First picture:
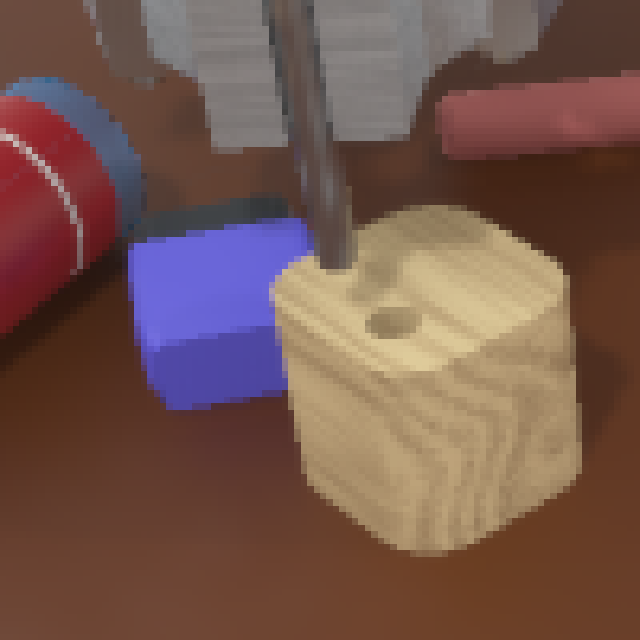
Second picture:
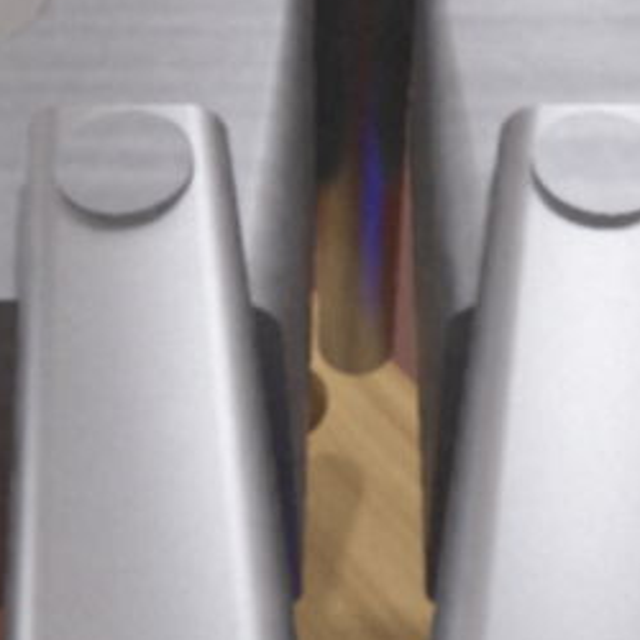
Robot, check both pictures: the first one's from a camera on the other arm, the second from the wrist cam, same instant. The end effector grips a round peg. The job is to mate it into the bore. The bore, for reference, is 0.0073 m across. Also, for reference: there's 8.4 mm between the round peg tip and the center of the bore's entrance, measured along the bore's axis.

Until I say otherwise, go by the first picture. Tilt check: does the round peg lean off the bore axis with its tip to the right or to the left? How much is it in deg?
right, 1°
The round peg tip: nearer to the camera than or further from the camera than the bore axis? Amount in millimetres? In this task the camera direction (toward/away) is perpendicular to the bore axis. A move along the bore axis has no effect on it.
further, 1.7 mm
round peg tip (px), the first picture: (339, 263)
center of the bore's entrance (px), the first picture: (393, 322)
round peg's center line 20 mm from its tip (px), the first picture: (311, 117)
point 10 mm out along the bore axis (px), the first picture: (383, 253)
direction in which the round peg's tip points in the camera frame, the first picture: [0.07, 0.71, 0.70]
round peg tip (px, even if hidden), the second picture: (355, 348)
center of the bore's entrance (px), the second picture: (280, 400)
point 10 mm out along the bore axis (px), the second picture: (273, 323)
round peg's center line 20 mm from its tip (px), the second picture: (360, 155)
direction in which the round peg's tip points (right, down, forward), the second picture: [-0.02, 0.70, 0.72]
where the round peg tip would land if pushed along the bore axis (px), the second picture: (356, 411)
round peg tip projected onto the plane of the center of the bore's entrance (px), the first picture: (348, 320)
